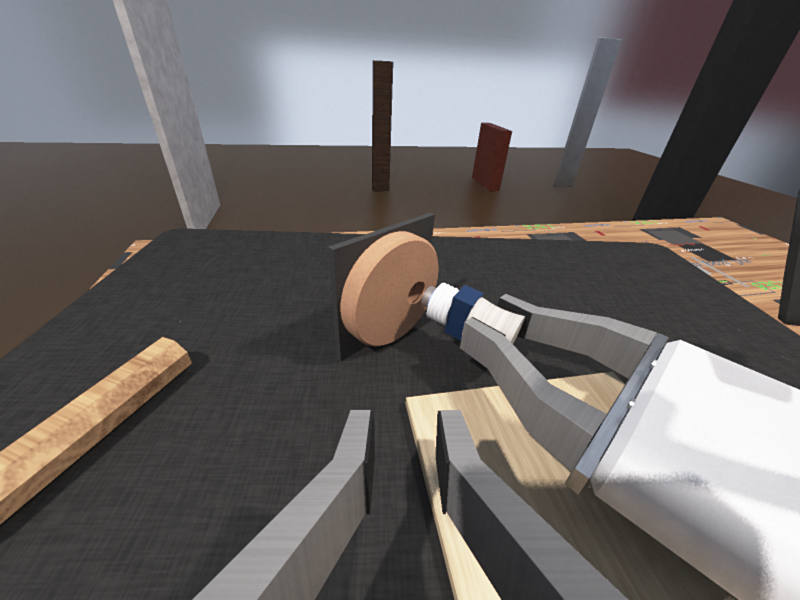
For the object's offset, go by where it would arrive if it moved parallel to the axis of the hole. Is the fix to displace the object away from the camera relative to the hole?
No
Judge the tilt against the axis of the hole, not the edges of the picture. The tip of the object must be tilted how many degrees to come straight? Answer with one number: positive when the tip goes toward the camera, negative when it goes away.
-11°
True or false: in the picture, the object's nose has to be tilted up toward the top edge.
True
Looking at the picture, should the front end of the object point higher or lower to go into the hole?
higher
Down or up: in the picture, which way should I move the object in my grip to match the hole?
down
